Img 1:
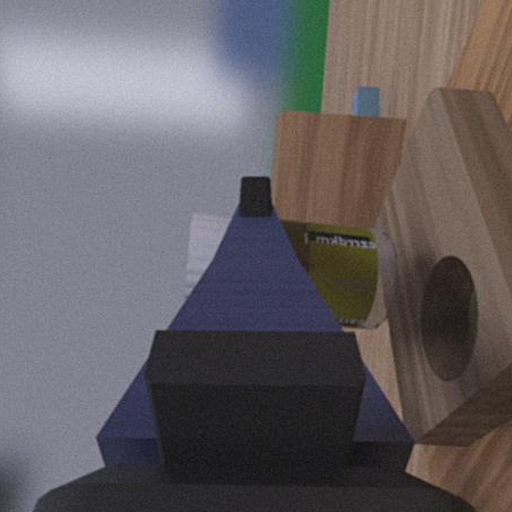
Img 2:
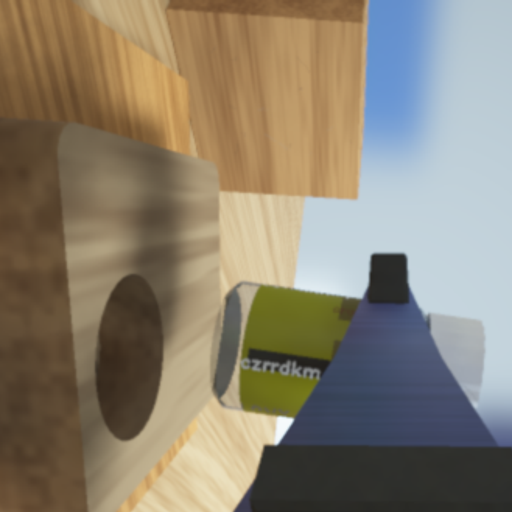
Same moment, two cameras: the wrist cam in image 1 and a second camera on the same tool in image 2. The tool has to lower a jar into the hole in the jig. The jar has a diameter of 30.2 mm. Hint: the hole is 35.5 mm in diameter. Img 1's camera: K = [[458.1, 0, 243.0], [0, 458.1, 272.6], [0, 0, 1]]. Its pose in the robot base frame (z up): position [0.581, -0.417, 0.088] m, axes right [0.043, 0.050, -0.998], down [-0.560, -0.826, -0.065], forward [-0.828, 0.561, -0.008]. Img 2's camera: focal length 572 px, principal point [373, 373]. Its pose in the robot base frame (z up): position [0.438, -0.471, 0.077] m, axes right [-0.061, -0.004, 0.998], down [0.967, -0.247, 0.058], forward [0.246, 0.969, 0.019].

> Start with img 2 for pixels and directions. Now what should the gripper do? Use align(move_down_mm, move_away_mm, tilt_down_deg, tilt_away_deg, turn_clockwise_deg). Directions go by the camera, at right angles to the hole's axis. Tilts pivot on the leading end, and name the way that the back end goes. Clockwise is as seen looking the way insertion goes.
align(4.4, -11.8, -5, 0, 0)
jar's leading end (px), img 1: [380, 280]
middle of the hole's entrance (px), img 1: [445, 317]
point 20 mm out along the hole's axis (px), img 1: [375, 313]
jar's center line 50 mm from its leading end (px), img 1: [215, 264]
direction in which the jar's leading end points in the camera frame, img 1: [0.99, 0.09, 0.10]
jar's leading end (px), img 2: [227, 343]
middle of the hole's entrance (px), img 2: [134, 357]
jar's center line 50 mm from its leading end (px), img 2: [437, 375]
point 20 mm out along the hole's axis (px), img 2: [228, 363]
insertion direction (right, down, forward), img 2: [-1.00, -0.06, -0.02]
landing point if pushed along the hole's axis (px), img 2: [155, 339]
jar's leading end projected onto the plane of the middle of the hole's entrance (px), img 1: [435, 283]
